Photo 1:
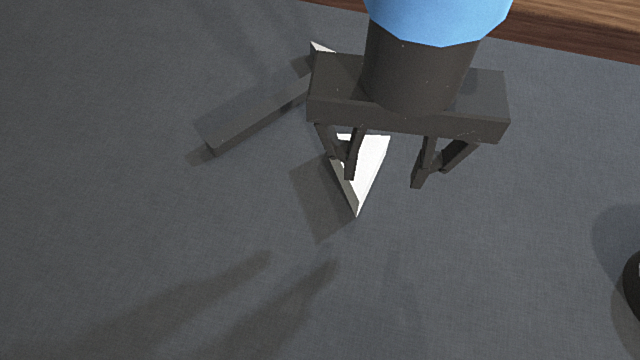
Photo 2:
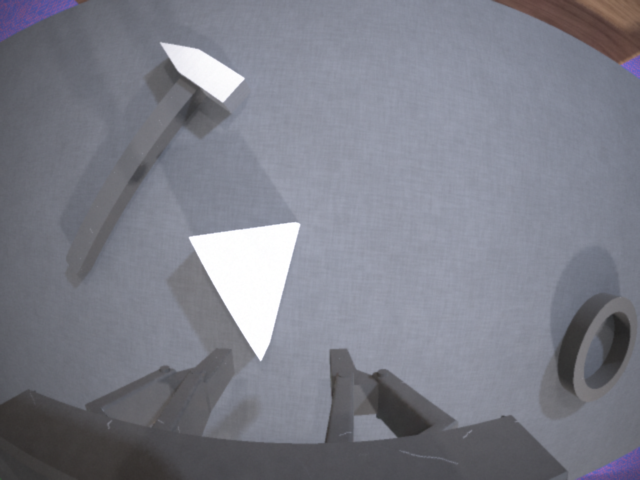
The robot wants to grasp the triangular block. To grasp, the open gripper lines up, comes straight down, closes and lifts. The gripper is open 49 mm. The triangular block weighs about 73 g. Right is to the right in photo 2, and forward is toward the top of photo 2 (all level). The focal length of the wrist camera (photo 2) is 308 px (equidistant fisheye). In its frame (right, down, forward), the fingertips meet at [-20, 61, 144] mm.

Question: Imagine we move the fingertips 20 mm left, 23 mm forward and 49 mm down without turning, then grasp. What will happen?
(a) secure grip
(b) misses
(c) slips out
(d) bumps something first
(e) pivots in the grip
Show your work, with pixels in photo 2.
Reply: Open fingertips: [223, 296] and [296, 296]
Their height above the table: 10 mm
Way in: clear.
The fingers overlap it by 22 mm from their tips.
Width at the pads: 33 mm
Once gripped, the pads press on it about 20° from head-on.
Weight: about 73 g
Center of mass: [252, 272], 17 mm horizontally from the middle of where it's gripped
The pads can hold that.
Answer: a
